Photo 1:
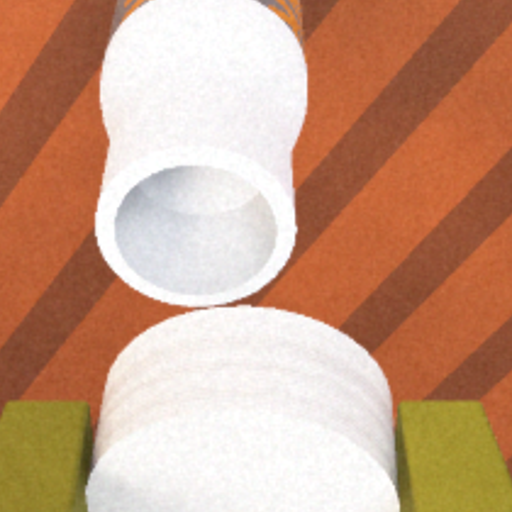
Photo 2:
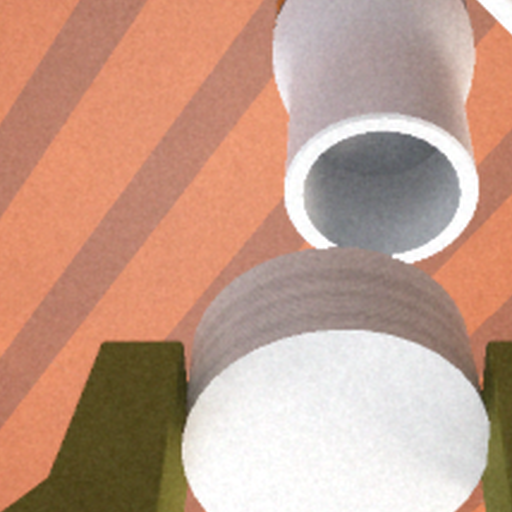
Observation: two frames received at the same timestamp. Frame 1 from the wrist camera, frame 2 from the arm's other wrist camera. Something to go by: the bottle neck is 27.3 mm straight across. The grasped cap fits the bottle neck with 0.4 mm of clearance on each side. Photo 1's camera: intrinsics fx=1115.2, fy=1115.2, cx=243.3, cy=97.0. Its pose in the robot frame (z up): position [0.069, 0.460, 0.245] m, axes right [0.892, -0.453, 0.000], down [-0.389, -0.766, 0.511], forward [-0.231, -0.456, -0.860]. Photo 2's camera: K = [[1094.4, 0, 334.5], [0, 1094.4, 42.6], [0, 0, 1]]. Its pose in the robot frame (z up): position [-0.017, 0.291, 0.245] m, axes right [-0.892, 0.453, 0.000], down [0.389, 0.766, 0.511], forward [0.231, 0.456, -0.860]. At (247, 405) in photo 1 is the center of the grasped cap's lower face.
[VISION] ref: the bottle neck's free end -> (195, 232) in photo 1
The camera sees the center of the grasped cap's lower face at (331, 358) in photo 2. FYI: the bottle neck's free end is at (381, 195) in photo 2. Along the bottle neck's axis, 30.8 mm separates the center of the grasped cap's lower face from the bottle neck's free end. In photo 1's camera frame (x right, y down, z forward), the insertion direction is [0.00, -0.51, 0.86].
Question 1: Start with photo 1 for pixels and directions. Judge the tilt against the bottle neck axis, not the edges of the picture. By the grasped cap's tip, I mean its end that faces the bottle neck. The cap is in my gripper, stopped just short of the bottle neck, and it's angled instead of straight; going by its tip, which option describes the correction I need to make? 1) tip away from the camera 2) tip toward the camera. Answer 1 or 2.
1
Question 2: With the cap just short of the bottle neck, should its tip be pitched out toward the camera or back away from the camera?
Back away from the camera
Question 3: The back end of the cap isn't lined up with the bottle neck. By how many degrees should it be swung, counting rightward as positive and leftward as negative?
+3°
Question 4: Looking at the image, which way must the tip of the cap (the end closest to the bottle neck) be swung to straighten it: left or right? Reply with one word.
left
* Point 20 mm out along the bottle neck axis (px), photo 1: (189, 334)
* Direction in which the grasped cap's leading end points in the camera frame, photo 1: [0.05, -0.58, 0.81]
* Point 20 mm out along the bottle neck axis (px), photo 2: (387, 297)
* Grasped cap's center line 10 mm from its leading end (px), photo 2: (335, 423)
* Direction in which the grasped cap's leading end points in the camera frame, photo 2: [-0.05, -0.44, 0.90]
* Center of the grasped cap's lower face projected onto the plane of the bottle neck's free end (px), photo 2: (331, 191)
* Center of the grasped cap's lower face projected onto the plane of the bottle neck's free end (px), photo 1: (247, 236)
